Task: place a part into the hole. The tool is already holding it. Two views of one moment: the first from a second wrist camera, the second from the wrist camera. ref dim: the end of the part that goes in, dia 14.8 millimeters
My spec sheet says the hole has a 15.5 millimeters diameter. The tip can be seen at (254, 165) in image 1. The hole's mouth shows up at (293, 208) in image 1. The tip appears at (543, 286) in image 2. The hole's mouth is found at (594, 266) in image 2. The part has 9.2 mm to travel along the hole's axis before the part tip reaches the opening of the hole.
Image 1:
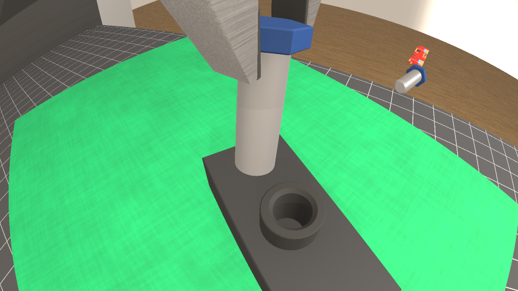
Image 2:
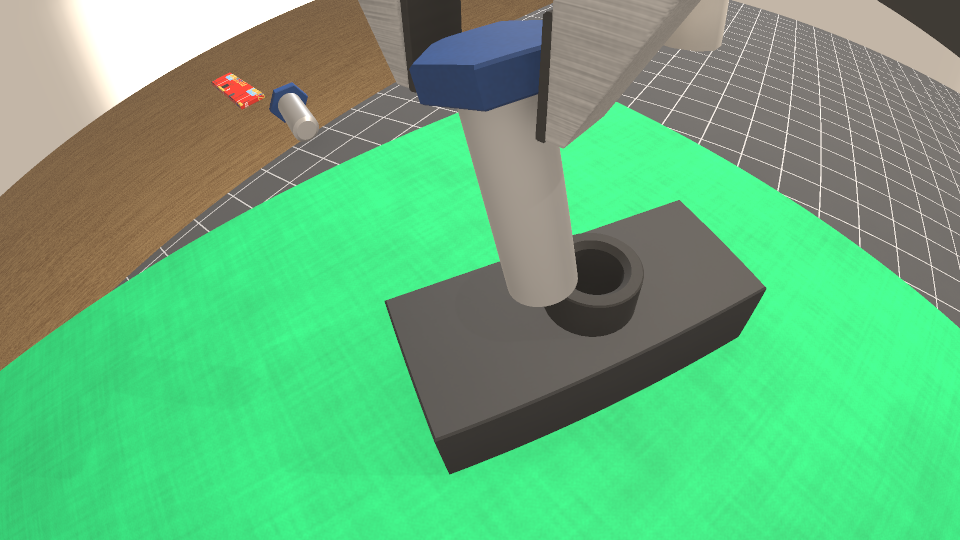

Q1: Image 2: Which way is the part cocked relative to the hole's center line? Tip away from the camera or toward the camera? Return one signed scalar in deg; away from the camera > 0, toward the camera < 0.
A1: -3
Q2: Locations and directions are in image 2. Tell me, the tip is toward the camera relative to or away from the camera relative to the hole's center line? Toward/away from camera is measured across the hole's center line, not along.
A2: Toward
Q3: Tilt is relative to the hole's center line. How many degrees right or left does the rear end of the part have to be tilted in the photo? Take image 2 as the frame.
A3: 10° right.
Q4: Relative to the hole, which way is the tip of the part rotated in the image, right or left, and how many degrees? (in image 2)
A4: Right, 10 degrees
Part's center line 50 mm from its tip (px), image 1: (267, 28)
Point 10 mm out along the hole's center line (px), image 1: (296, 193)
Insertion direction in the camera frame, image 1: [-0.02, 0.70, 0.71]
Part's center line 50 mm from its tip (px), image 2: (492, 52)
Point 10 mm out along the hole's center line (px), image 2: (599, 237)
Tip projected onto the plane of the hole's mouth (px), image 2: (542, 312)
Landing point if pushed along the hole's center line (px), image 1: (254, 180)
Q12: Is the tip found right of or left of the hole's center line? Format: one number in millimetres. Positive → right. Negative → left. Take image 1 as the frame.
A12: -16
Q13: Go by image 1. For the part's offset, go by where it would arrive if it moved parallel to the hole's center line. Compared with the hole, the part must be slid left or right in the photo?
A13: Right
